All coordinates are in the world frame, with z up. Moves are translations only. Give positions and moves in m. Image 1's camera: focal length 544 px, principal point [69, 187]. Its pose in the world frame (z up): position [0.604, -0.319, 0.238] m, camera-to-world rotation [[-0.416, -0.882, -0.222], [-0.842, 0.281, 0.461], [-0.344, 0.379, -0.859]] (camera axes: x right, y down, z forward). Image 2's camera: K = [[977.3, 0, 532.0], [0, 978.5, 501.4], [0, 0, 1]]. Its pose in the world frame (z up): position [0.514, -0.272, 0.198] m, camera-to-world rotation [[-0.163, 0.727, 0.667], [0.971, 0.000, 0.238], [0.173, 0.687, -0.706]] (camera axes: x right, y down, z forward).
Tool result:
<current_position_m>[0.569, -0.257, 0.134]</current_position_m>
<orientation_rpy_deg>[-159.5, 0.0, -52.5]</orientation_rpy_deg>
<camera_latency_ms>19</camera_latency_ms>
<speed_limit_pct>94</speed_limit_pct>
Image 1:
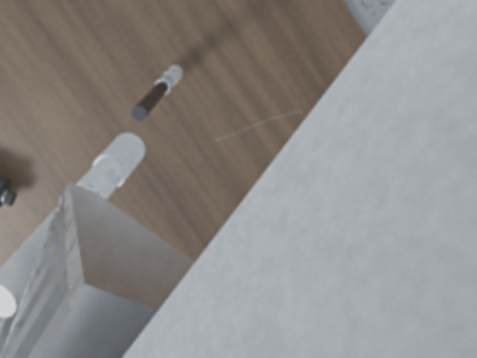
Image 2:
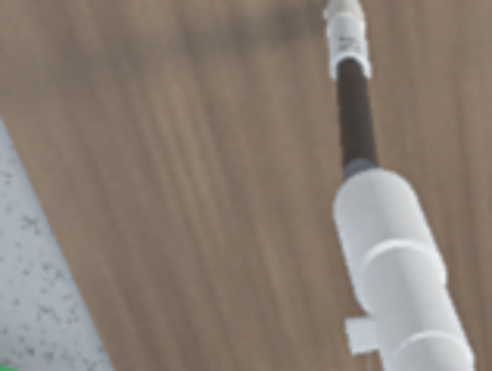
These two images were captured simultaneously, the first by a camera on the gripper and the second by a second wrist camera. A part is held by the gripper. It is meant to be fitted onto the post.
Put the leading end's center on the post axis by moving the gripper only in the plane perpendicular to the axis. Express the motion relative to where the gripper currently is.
[0.005, 0.000, 0.000]

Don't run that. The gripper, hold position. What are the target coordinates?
[0.569, -0.257, 0.134]
